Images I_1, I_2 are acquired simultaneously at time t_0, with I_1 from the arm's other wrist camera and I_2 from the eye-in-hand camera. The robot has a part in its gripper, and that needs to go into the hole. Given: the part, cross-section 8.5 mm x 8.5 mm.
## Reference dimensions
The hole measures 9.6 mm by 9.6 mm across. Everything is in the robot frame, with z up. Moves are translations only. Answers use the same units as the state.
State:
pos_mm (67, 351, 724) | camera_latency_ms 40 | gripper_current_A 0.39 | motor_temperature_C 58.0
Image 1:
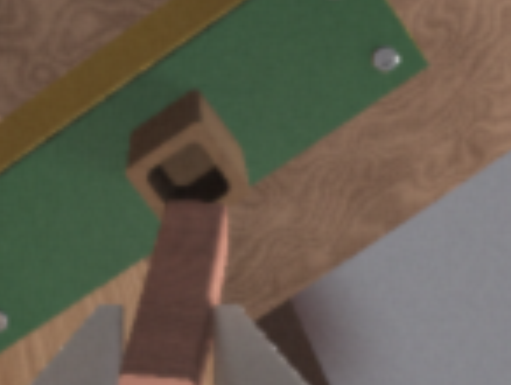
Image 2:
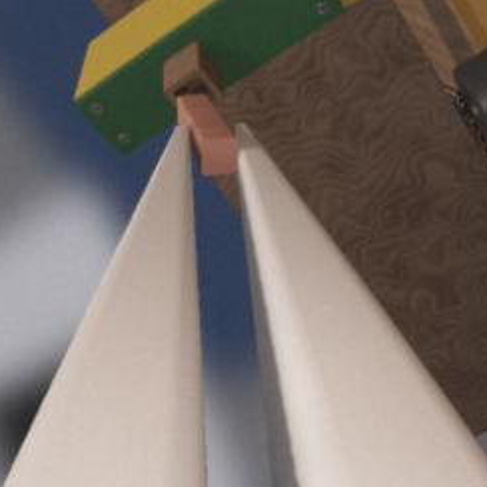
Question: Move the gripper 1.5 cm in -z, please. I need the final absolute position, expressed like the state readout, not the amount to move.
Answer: (67, 351, 709)
